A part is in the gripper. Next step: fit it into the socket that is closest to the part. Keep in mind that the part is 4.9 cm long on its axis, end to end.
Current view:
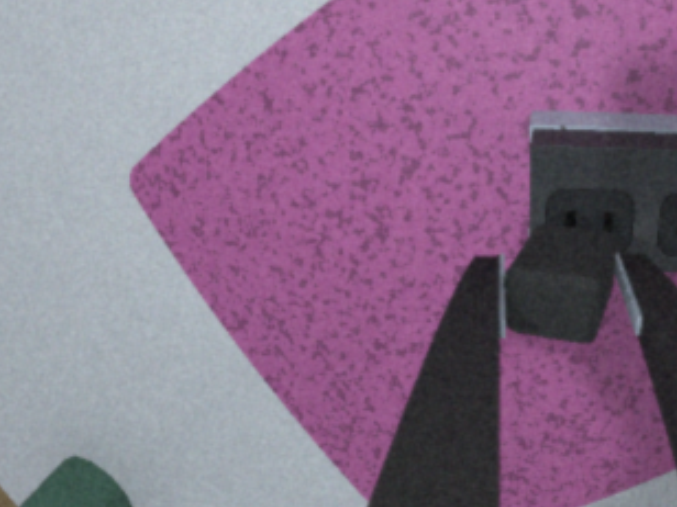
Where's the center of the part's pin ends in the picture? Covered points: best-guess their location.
[586, 230]
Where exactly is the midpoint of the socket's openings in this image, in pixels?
[589, 222]
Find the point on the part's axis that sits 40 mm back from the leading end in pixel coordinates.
[557, 293]
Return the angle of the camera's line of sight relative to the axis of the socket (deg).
23.9 deg
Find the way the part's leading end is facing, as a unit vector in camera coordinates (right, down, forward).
[0.32, -0.41, 0.85]
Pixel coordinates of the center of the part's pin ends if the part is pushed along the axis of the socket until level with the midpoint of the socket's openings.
[585, 213]
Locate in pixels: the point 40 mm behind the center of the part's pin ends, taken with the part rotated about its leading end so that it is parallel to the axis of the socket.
[590, 294]
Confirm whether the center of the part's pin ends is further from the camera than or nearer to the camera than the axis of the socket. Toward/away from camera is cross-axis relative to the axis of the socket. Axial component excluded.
Nearer
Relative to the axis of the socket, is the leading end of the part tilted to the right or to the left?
Right
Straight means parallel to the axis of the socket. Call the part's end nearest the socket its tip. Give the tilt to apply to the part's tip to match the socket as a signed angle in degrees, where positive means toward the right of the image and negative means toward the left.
-12.4°
